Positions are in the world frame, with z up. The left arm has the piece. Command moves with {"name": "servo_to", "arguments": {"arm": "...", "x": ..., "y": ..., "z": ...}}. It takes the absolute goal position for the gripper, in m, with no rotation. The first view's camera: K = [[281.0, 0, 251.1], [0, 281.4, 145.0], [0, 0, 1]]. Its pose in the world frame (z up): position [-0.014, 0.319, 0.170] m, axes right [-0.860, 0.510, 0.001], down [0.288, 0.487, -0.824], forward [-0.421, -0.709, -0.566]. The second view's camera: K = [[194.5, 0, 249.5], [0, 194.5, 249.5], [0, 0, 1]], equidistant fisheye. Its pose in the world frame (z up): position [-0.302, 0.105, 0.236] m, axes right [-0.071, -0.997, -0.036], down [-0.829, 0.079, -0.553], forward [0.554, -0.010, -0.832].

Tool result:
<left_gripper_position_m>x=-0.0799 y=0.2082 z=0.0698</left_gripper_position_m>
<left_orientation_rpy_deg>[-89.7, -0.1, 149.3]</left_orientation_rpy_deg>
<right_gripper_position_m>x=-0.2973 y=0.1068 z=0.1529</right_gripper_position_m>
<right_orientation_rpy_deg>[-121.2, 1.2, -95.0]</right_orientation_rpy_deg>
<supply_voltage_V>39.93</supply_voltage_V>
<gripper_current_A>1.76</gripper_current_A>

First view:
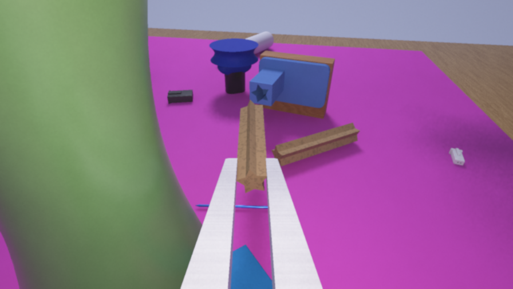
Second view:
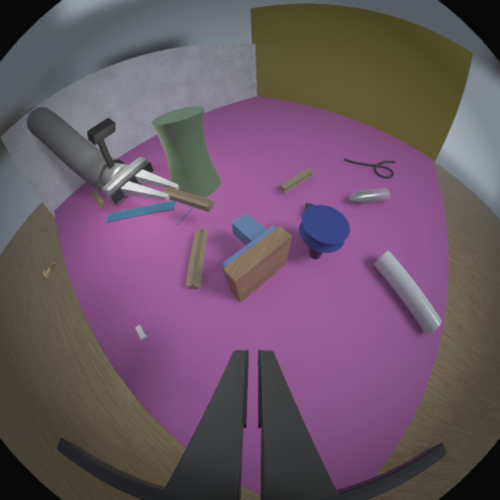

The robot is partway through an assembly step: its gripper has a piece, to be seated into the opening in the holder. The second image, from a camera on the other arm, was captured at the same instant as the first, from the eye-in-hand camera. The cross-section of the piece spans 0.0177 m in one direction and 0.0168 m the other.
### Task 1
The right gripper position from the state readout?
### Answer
x=-0.2973 y=0.1068 z=0.1529
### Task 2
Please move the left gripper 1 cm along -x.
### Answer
{"name": "servo_to", "arguments": {"arm": "left", "x": -0.0899, "y": 0.2082, "z": 0.0698}}
